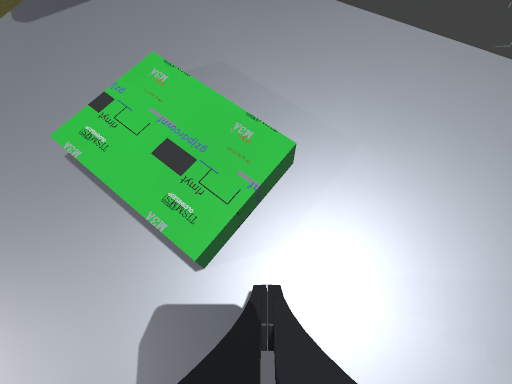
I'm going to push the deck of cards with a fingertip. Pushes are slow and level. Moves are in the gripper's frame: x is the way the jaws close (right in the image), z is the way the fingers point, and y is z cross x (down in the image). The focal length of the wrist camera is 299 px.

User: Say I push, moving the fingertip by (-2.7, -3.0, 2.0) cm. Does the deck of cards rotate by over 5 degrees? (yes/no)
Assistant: no

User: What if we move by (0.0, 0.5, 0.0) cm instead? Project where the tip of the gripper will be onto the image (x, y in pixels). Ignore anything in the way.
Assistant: (267, 307)
